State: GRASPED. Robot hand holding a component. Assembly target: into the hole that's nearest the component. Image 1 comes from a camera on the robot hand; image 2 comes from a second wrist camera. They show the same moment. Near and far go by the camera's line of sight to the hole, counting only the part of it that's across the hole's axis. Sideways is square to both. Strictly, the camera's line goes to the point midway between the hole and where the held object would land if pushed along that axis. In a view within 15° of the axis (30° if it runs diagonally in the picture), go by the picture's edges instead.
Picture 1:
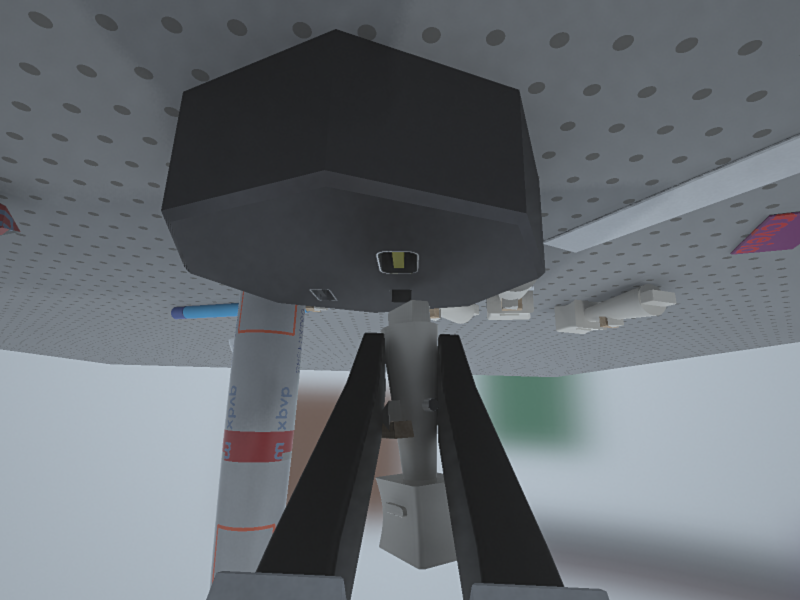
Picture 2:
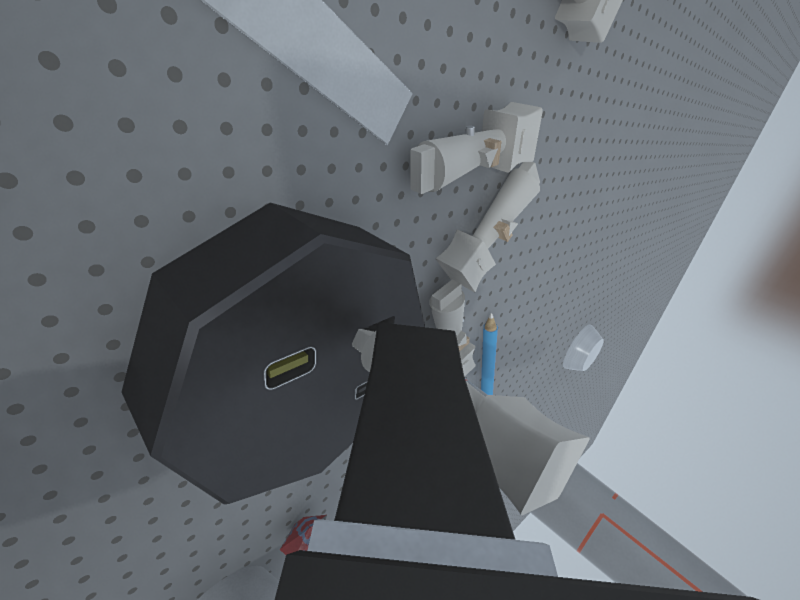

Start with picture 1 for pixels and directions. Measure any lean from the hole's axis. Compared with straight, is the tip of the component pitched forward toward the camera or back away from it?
The tip is pitched back away from the camera.
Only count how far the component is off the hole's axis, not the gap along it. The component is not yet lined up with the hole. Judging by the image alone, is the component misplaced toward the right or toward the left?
Toward the right
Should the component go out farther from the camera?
Yes
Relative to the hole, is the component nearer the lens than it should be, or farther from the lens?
Nearer
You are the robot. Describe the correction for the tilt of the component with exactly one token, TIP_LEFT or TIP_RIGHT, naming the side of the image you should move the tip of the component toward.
TIP_RIGHT
